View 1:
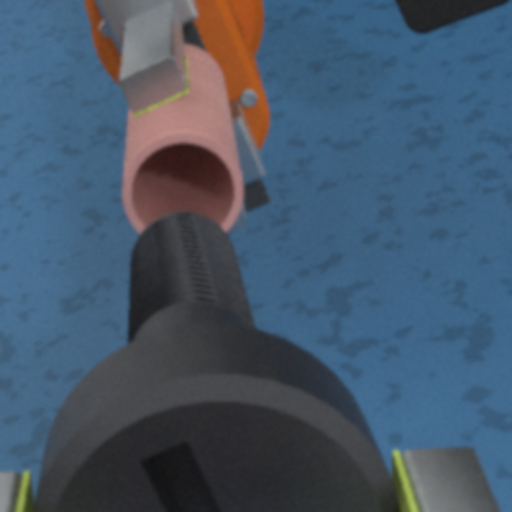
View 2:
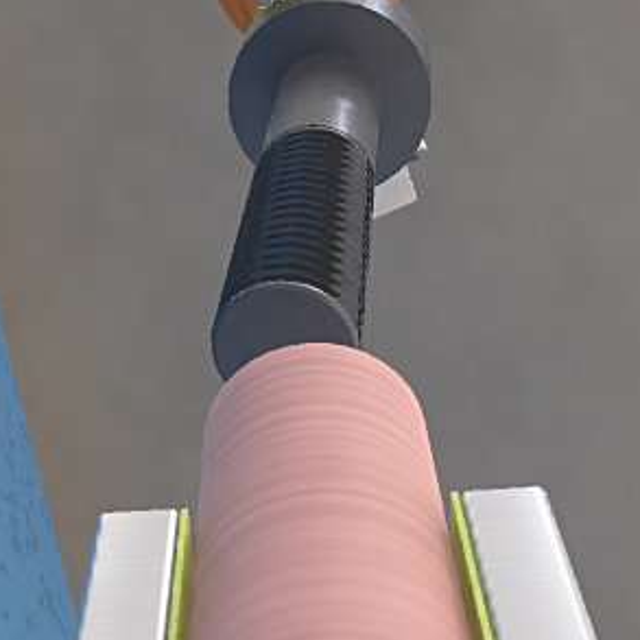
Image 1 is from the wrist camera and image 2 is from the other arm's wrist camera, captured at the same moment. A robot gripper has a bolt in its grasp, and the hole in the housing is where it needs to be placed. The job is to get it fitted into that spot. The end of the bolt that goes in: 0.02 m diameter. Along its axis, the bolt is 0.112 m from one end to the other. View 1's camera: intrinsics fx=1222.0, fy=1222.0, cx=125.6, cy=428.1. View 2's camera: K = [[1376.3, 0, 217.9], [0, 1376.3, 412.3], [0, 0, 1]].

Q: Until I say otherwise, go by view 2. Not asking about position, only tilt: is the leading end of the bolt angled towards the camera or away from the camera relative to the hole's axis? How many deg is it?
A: 4 degrees away

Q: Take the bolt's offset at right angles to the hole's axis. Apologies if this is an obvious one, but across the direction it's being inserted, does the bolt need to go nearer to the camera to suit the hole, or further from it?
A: nearer

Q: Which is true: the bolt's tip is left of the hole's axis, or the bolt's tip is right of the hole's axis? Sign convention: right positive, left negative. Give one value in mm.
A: -3.0

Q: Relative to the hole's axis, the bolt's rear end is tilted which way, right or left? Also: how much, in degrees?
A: 6 degrees right

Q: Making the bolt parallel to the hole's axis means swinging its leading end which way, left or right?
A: right

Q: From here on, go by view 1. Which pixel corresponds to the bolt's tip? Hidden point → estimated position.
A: (183, 262)

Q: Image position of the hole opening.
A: (182, 193)

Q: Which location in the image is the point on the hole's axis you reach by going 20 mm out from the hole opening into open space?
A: (184, 228)

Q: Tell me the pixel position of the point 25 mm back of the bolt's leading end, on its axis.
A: (187, 302)

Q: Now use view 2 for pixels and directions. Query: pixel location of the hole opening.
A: (314, 443)

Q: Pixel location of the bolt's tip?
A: (284, 351)

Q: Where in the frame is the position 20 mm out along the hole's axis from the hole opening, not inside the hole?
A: (309, 363)

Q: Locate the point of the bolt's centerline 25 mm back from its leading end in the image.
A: (299, 266)

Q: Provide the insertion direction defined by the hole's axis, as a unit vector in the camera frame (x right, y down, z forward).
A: [-0.03, 0.47, -0.88]

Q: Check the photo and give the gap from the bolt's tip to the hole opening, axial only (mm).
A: 27.7

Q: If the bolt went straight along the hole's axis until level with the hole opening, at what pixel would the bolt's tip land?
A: (287, 459)

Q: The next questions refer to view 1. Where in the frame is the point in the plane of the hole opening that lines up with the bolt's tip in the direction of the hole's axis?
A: (180, 210)

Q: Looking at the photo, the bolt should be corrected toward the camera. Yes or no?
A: Yes

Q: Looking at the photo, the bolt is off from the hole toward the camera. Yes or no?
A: No
